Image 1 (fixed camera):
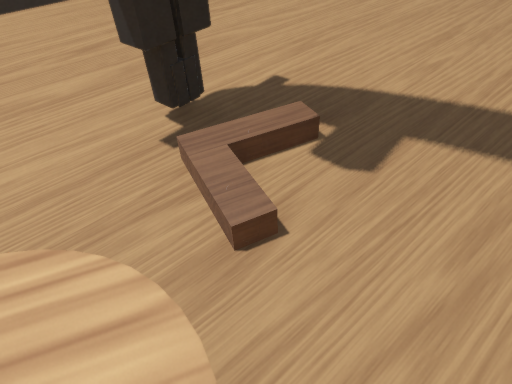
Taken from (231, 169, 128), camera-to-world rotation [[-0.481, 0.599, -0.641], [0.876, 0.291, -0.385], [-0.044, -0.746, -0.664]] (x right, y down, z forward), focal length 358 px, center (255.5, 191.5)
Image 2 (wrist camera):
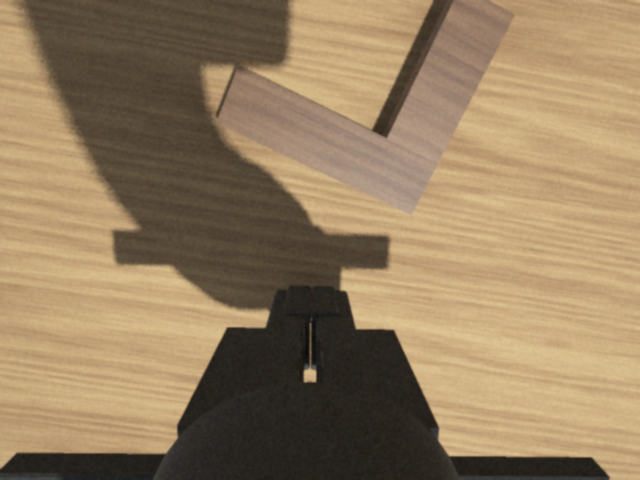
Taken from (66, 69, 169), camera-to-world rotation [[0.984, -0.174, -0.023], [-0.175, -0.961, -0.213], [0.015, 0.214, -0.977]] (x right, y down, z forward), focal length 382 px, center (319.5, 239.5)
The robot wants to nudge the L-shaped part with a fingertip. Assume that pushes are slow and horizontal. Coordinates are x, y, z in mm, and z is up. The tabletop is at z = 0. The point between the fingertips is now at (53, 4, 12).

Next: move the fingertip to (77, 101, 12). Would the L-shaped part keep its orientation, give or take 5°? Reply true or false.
false

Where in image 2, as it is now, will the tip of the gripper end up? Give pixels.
(328, 65)

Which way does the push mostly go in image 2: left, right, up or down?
up

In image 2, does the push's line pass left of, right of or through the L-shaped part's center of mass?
Left of it
